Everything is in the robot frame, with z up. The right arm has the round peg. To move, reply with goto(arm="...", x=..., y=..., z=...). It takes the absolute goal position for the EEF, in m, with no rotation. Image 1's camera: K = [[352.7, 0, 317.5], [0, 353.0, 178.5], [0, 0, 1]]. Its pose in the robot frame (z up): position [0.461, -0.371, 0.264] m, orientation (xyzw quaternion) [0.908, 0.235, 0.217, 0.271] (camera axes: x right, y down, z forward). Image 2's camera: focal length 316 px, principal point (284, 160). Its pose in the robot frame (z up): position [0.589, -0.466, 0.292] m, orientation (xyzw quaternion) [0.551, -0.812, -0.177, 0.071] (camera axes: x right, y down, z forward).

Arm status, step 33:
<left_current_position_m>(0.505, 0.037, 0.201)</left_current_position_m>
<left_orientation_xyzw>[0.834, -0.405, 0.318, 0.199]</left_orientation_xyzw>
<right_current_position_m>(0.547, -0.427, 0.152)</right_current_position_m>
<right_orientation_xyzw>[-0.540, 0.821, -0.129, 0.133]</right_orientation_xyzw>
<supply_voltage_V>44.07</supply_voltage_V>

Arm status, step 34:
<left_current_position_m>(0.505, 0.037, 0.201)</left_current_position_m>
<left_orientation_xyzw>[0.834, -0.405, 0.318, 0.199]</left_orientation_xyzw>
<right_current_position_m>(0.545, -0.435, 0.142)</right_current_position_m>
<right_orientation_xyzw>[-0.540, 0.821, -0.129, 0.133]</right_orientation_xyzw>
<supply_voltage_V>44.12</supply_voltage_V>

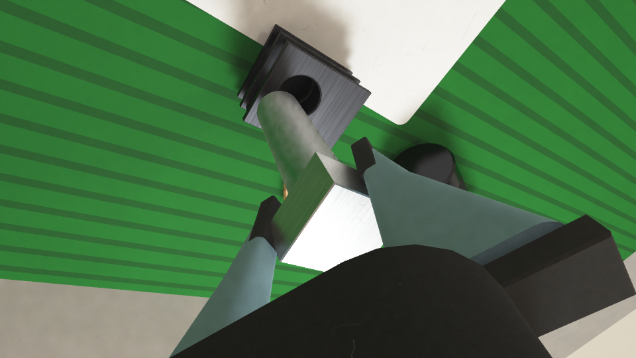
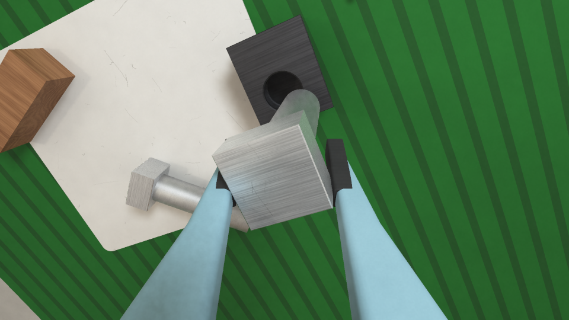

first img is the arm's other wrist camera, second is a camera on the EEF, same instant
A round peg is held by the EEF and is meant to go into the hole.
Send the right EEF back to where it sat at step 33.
goto(arm="right", x=0.547, y=-0.427, z=0.152)
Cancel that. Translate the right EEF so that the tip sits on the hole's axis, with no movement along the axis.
goto(arm="right", x=0.559, y=-0.425, z=0.142)
